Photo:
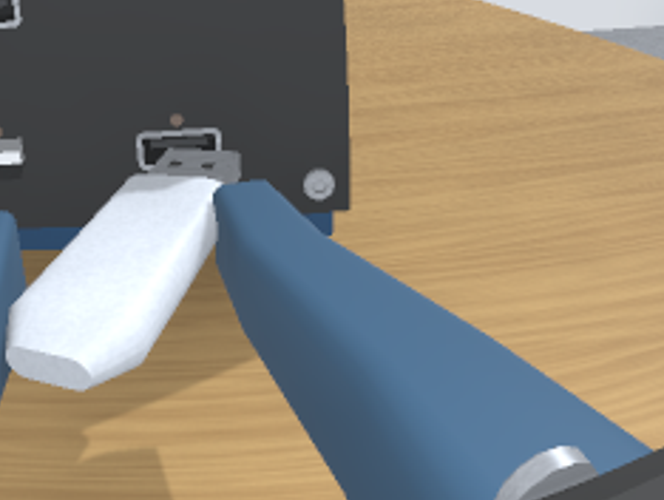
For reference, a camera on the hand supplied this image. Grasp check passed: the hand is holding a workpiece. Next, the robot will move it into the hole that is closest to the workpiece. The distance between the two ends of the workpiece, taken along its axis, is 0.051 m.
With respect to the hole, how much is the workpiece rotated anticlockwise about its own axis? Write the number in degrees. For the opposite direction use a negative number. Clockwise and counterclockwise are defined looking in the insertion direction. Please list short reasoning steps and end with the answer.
Across its tip, its midline runs from (170, 160) to (240, 163)
Matched to the hole, that would run from (170, 160) to (240, 163)
So it's rolled about 0°
Final answer: 0

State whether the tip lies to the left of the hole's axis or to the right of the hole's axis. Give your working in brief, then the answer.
Tip at (204, 161), hole at (179, 149)
Gap along the axis ≈ 4.6 mm
Pushed straight in, it lands at (205, 153)
Its miss has a component of 26.1 px to the right
Scale that way ≈ 5.97 px/mm
Offset = 26.1 / 5.97 = 4.4 mm
Final answer: right

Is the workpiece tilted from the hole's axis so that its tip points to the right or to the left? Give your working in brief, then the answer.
Tip at (204, 161)
50 mm back along its center line: (51, 363)
If it were straight, that would be at (191, 331)
The difference has a component of 137.6 px to the left
At about 9.93 px/mm, that's 137.6 / 9.93 = 13.9 mm
Its tail end leans asin(13.9 / 50) = 16° that way, so its tip points to the right
Final answer: right

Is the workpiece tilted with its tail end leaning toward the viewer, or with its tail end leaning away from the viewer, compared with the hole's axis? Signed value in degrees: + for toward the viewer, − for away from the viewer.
-10
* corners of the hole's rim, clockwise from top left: (141, 138), (214, 133), (216, 160), (144, 165)
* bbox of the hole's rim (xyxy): [141, 133, 216, 165]
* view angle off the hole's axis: 18°
